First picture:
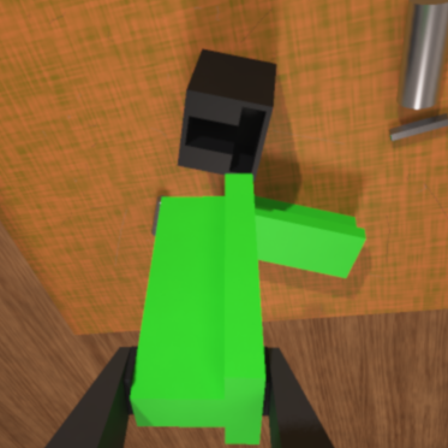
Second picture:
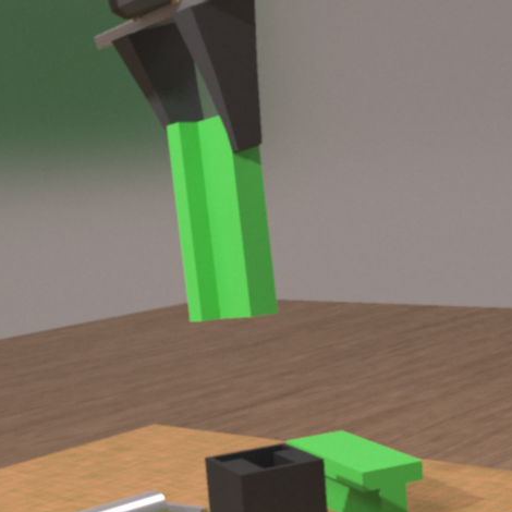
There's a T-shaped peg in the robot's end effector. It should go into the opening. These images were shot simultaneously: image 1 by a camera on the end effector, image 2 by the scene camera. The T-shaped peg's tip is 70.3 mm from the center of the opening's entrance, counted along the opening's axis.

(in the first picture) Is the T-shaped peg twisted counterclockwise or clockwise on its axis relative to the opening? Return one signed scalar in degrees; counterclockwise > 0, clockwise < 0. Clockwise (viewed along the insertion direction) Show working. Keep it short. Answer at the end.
Across its tip, its midline runs from x=163, y=211 to x=251, y=211
Matched to the opening, that would run from x=163, y=205 to x=250, y=217
So it's rolled about 10° counterclockwise
Final answer: 10

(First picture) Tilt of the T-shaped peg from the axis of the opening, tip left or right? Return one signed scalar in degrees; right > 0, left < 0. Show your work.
Tip at x=207, y=211
50 mm back along its center line: x=202, y=302
If it were straight, that would be at x=187, y=298
The difference has a component of 15.4 px right
At about 2.91 px/mm, that's 15.4 / 2.91 = 5.3 mm
Its rear end leans asin(5.3 / 50) = 6° that way, so its tip points left
Final answer: -6

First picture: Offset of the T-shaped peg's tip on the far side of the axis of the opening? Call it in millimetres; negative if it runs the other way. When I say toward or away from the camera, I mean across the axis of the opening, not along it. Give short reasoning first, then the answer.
The first picture: tip at x=207, y=211, opening at x=222, y=138
The second picture: tip at x=242, y=316, opening at x=263, y=458
Let g be the gap along the axis, d the offset away from the first picture's camera, and s the offset to the right in the first picture
s ≈ 0.4 mm
In the first picture it looks 30.1 mm out along the axis: 0.48 g + 0.88 d = 30.1
In the second picture it looks 67.9 mm out along the axis: 0.97 g + 0.09 d + 0.22 s = 67.9
Solving: g = 70.3 mm, d = -4.1 mm
Final answer: -4.1

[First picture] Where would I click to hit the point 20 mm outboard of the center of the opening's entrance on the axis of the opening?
x=218, y=157

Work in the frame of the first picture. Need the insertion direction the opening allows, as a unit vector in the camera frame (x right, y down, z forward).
[0.13, -0.68, 0.72]

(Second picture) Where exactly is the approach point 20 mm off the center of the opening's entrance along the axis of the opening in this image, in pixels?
x=260, y=418

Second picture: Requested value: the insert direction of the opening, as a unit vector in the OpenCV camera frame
[0.07, 0.97, 0.22]

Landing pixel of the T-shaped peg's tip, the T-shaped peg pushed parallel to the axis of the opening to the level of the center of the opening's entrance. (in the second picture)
x=254, y=459

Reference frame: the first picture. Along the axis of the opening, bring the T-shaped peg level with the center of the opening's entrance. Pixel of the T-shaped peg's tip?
x=224, y=130
